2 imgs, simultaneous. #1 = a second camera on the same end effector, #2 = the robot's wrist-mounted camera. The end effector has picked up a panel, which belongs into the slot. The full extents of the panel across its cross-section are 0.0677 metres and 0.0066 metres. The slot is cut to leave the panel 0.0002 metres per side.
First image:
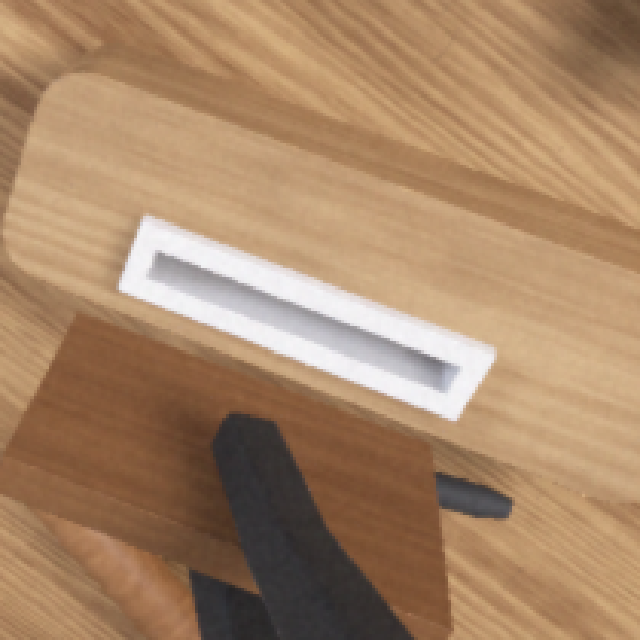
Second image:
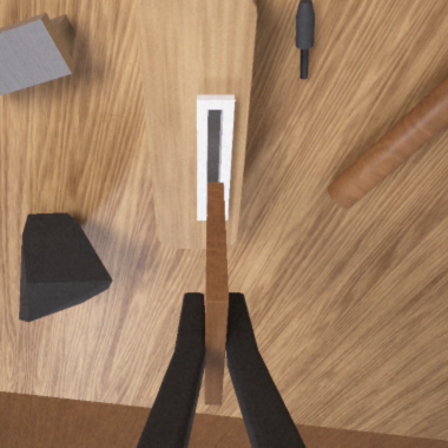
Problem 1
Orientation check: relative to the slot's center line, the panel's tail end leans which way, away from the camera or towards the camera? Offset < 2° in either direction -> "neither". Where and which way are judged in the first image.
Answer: neither

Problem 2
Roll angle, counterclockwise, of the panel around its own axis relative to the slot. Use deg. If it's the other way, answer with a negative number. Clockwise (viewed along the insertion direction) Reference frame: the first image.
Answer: 0

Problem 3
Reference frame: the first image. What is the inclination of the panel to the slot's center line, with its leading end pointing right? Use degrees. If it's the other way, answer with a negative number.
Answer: -2

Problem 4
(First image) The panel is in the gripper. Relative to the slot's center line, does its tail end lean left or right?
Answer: right

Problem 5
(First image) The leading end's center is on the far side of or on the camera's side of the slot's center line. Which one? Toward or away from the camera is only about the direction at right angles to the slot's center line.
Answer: camera's side

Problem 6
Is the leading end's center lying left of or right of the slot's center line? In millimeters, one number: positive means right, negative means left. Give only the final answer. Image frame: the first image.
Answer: -7

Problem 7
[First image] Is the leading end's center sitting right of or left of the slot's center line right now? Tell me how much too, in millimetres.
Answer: left, 7 mm
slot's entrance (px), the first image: (299, 322)
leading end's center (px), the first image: (245, 391)
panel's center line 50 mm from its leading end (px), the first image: (218, 545)
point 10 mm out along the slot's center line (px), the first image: (295, 341)
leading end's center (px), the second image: (213, 240)
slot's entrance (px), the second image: (214, 167)
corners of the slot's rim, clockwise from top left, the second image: (207, 109), (223, 109), (219, 215), (206, 215)
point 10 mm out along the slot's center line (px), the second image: (214, 181)
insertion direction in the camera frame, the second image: [0.00, -0.64, 0.77]
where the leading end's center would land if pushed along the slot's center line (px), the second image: (211, 179)
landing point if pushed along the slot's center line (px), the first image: (267, 305)

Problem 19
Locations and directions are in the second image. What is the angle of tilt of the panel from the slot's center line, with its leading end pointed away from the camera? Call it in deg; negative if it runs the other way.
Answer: 2

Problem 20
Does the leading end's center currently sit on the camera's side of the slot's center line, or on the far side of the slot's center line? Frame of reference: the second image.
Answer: far side

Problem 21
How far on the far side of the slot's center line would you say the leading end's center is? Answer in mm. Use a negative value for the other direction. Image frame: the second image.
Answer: 7
